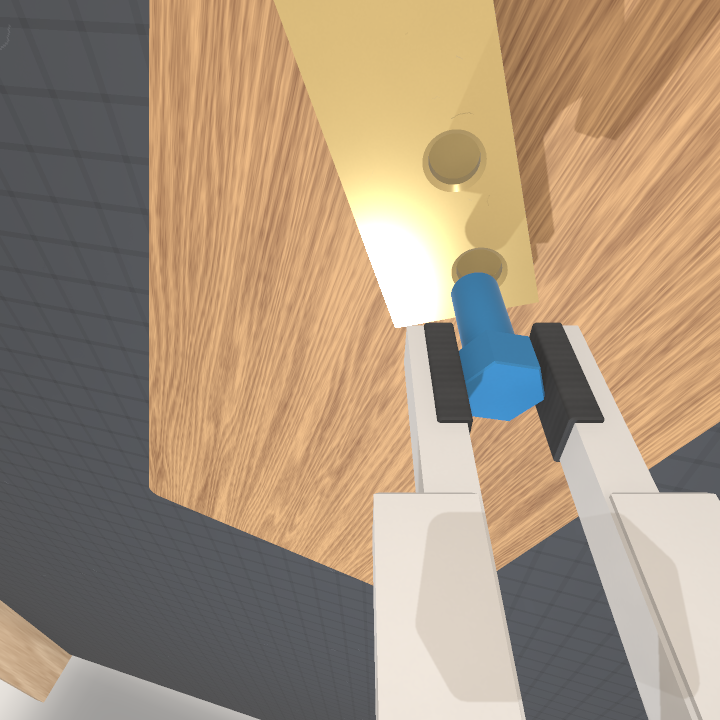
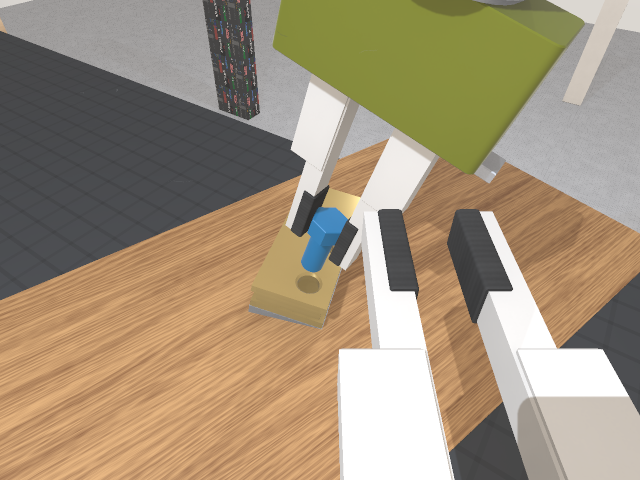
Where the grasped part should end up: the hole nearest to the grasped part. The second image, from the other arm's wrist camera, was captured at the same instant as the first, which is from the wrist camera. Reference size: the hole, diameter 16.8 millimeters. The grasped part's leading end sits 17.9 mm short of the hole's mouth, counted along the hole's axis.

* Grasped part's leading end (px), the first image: (474, 292)
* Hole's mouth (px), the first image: (479, 271)
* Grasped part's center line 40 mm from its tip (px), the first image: (497, 373)
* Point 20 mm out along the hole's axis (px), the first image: (480, 303)
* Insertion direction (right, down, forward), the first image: [0.14, -0.67, 0.73]
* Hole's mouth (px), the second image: (308, 282)
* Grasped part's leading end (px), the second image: (311, 263)
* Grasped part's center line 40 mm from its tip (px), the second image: (327, 227)
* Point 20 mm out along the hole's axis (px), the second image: (312, 265)
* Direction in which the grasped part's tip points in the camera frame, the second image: [-0.27, 0.61, 0.74]
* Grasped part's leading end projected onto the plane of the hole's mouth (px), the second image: (308, 278)
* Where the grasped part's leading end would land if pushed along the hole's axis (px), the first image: (473, 264)
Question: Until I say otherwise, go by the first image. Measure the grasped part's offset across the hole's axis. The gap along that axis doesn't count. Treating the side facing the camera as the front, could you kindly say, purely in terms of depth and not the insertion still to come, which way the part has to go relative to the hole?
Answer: Toward the back
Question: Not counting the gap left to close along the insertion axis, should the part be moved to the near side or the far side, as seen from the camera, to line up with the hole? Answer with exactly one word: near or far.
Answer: far
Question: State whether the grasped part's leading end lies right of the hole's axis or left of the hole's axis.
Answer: Left
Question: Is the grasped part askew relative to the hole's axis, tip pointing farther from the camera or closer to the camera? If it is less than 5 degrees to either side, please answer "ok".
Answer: ok
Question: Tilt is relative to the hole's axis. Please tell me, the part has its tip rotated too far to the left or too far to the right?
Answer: Too far to the left.
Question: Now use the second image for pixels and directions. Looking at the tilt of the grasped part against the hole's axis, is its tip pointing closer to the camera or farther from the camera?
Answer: Farther
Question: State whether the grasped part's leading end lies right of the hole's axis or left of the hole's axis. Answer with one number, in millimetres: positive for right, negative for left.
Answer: -1
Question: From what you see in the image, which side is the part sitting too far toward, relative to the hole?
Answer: The left
